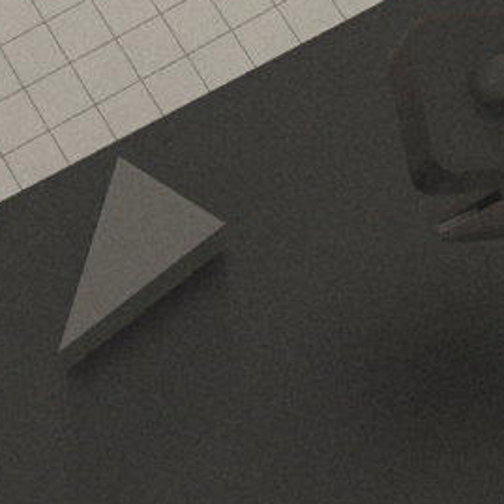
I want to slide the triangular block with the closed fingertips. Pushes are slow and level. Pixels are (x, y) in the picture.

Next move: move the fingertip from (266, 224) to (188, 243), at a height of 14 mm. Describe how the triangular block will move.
It slides along with almost no turn.
